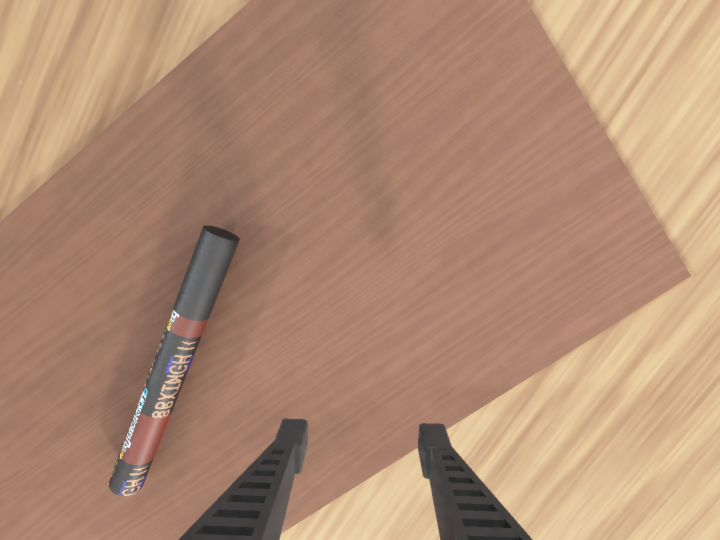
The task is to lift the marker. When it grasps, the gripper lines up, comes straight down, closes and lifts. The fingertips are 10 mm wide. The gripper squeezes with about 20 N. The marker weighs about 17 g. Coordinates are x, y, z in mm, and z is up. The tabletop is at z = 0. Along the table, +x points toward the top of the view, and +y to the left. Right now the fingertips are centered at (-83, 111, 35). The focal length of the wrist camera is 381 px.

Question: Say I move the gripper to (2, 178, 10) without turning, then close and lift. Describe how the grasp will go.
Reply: It slips out as the fingers close.

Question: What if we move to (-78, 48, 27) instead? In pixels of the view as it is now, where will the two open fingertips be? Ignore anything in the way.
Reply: (459, 414) and (566, 418)
